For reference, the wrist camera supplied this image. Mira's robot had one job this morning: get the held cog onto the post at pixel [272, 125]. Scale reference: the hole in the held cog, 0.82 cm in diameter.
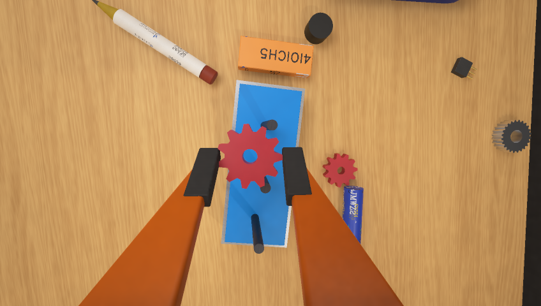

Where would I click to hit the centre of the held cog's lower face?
(250, 155)

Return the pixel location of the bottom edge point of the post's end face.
(272, 130)

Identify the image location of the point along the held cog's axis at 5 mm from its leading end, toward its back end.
(250, 156)

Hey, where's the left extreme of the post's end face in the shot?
(266, 125)

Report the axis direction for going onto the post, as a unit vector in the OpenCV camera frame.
[-0.10, -0.10, 0.99]

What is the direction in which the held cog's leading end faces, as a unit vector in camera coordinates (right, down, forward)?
[-0.02, -0.09, 1.00]

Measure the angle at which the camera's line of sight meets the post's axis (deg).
6.2°

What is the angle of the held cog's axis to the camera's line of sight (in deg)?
6.2°

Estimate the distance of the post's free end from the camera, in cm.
17.3 cm

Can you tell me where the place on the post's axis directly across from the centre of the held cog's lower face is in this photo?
(275, 124)

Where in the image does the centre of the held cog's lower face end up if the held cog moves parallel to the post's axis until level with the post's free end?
(249, 152)

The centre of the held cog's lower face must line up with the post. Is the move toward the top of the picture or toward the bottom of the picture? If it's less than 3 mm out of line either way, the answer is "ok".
up

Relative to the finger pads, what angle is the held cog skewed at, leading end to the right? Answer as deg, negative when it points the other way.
0.0
